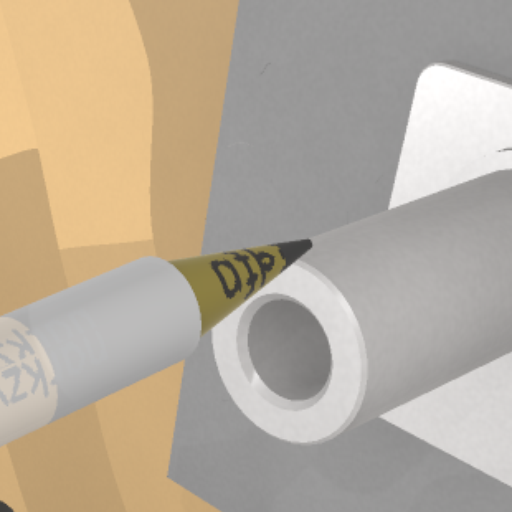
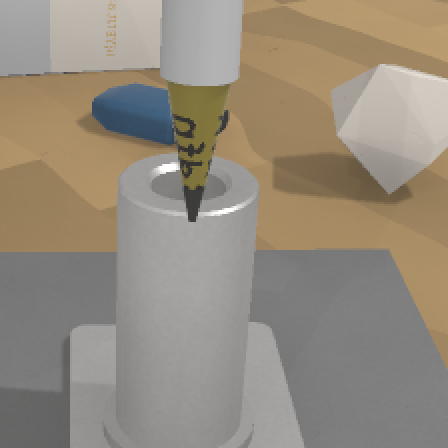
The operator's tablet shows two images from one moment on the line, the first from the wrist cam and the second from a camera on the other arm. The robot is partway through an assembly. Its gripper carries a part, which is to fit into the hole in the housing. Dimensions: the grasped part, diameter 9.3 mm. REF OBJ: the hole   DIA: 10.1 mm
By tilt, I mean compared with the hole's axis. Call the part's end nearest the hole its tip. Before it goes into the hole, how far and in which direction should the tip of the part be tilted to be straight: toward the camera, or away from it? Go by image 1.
3° away from the camera

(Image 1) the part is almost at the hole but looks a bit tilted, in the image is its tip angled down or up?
its tip is angled up.

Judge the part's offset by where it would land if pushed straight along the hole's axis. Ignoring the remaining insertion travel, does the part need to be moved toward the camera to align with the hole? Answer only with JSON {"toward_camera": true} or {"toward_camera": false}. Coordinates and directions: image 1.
{"toward_camera": false}

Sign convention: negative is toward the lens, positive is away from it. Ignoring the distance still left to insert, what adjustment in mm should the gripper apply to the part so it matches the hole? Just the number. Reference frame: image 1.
7.8

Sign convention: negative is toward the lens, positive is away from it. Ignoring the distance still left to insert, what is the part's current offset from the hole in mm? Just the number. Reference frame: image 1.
-7.8

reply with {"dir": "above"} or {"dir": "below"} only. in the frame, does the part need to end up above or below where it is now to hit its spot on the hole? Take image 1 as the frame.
{"dir": "below"}

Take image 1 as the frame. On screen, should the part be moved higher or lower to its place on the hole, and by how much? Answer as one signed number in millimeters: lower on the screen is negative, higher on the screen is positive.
-8.5 mm
